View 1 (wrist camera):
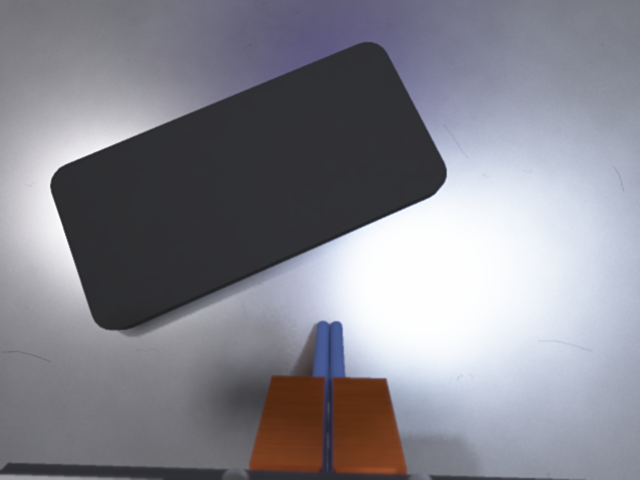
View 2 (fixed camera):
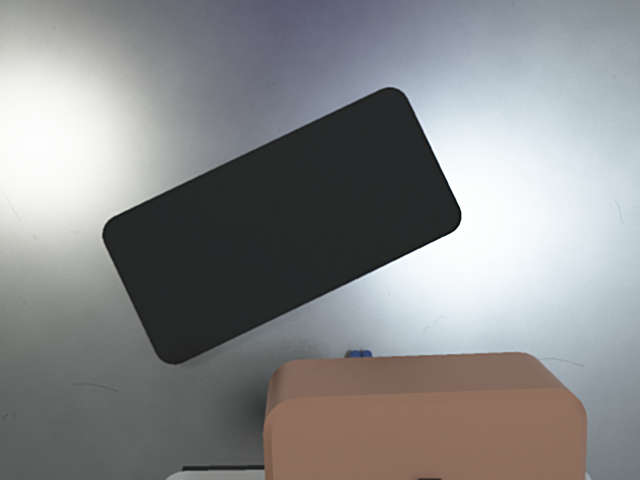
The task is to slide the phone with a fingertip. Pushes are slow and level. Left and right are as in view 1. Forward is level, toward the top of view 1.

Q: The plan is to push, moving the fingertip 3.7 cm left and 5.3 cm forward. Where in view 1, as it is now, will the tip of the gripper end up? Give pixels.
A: (237, 204)

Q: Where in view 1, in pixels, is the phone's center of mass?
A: (249, 181)

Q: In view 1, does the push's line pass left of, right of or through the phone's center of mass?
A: Left of it

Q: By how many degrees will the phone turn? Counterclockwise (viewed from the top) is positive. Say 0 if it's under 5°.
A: -14
